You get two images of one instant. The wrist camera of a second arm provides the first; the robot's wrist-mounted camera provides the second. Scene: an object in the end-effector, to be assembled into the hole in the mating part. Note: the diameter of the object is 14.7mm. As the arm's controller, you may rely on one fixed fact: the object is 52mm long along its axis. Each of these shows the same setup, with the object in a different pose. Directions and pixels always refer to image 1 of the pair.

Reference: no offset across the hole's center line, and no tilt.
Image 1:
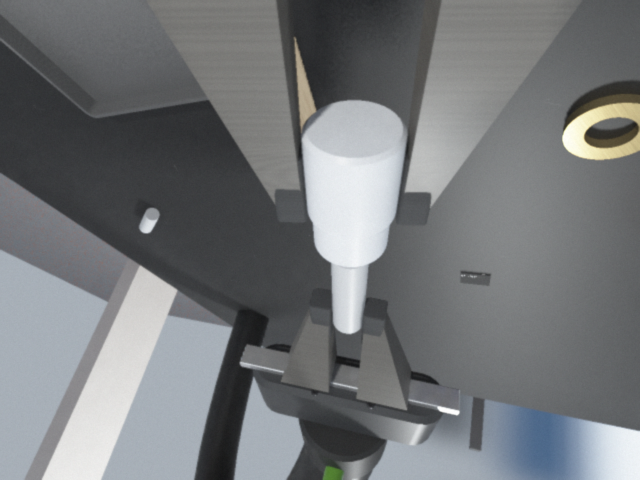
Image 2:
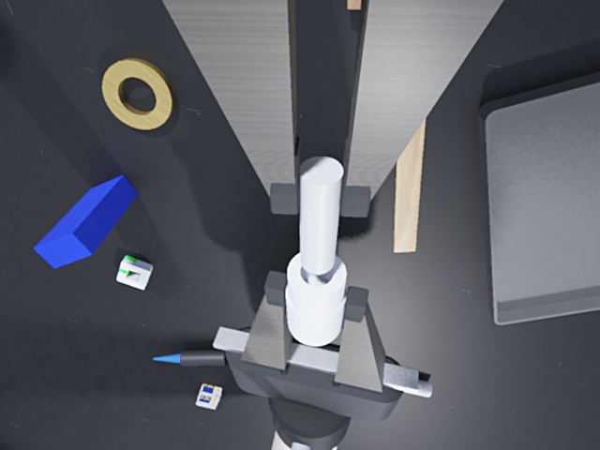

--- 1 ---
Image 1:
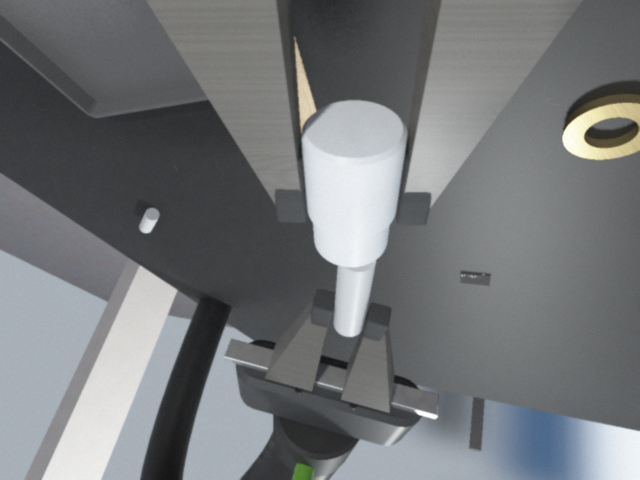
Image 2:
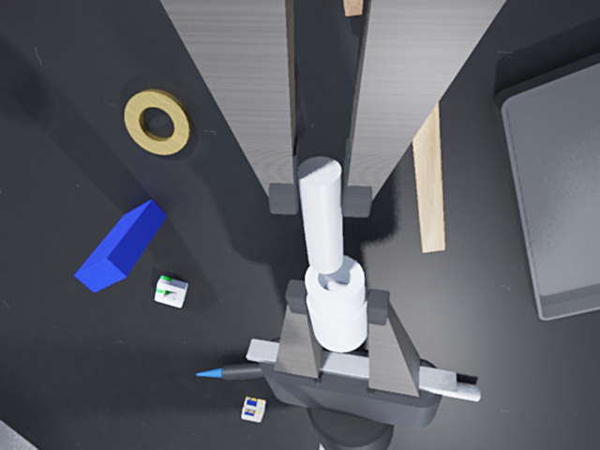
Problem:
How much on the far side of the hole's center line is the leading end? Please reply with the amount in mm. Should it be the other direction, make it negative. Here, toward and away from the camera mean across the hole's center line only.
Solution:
0.8
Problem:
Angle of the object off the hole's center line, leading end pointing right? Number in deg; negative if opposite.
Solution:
3
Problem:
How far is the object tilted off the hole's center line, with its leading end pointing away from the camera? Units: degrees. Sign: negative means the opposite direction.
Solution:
1
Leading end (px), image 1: (357, 257)
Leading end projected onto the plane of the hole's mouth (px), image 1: (358, 237)

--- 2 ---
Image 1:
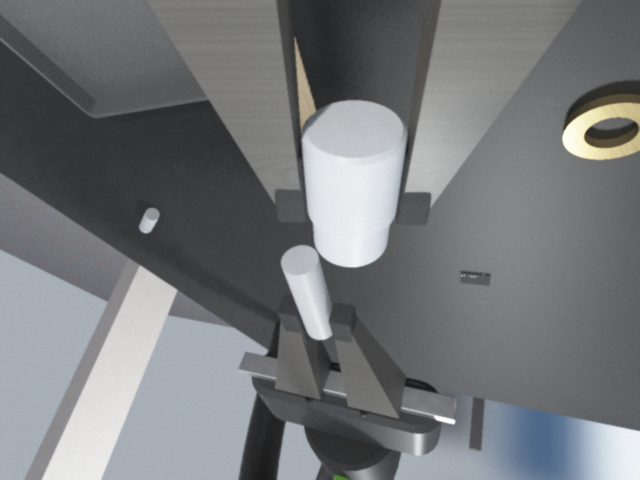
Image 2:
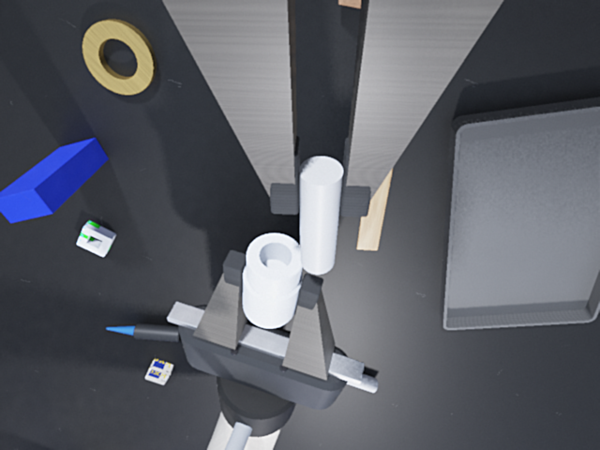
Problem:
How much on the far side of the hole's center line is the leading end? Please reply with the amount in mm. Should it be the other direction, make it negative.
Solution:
-0.9
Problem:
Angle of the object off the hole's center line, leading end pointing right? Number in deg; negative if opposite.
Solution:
-7
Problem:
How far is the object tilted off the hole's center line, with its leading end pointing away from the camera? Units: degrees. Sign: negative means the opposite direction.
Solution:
2
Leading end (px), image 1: (299, 259)
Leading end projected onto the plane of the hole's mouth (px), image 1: (297, 242)

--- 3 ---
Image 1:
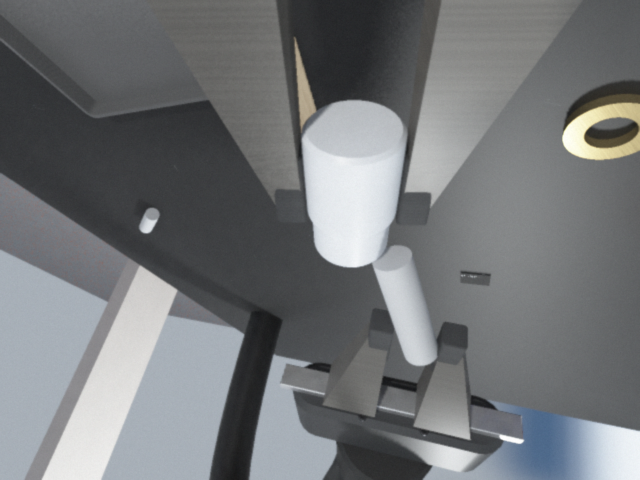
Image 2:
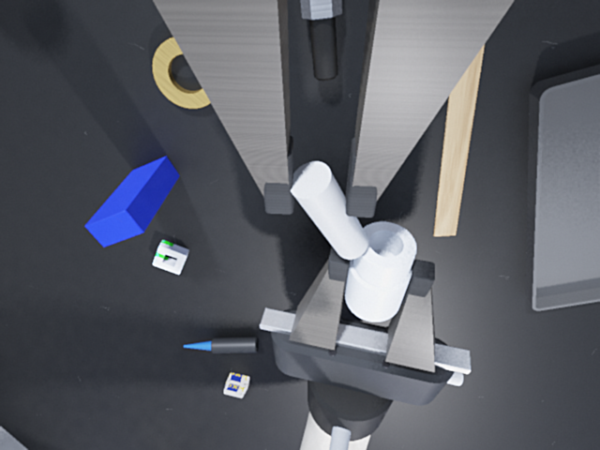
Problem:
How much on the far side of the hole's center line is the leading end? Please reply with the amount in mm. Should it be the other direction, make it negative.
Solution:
-4.8
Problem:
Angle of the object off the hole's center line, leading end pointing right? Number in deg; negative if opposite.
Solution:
-20
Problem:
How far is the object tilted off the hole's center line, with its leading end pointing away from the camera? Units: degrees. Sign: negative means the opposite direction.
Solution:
15
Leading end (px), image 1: (391, 258)
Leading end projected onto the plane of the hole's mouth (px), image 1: (392, 252)

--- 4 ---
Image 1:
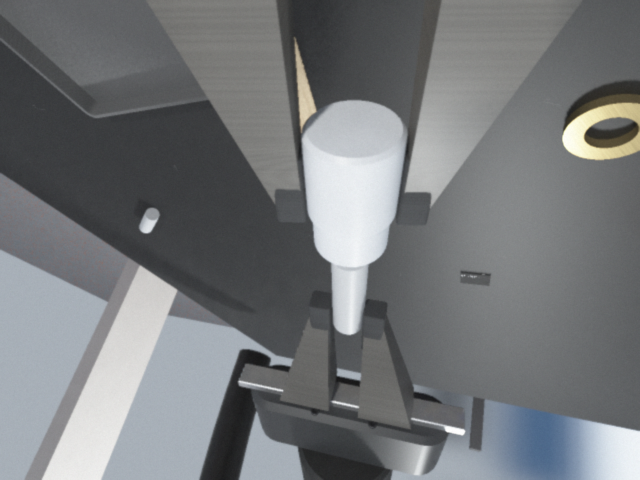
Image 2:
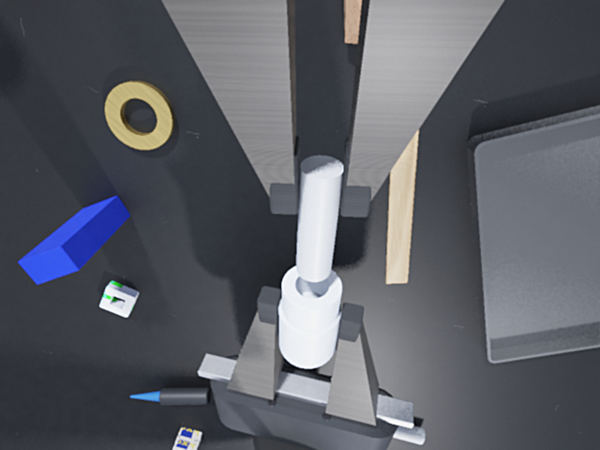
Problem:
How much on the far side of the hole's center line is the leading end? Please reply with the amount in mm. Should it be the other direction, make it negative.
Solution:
0.2
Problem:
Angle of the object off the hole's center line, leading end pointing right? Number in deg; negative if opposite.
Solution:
0
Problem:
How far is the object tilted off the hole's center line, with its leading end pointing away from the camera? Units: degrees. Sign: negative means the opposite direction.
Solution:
0
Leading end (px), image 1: (350, 255)
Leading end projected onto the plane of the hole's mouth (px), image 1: (350, 238)

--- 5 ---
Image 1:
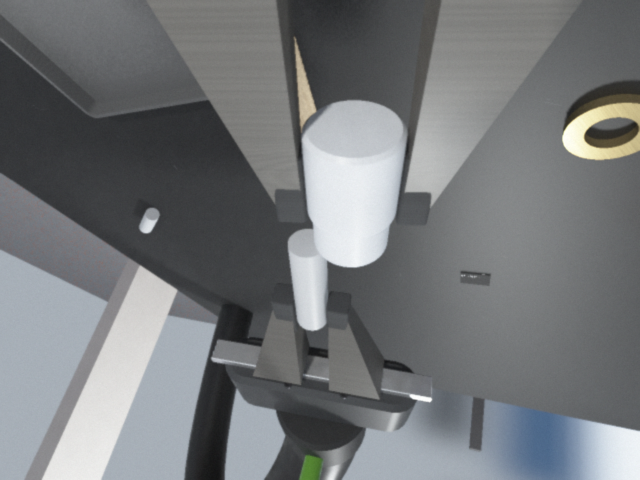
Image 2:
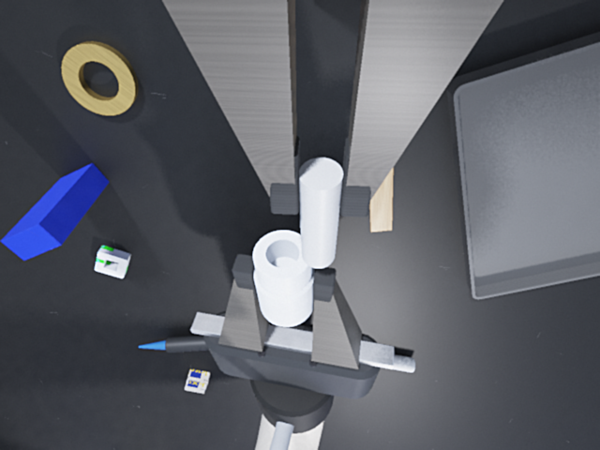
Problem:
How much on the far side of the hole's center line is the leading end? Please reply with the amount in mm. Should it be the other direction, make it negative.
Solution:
1.5
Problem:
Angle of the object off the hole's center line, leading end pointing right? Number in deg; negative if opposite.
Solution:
1
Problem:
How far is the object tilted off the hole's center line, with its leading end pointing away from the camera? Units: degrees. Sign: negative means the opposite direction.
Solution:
3
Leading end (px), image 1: (307, 242)
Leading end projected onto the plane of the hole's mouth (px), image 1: (306, 236)
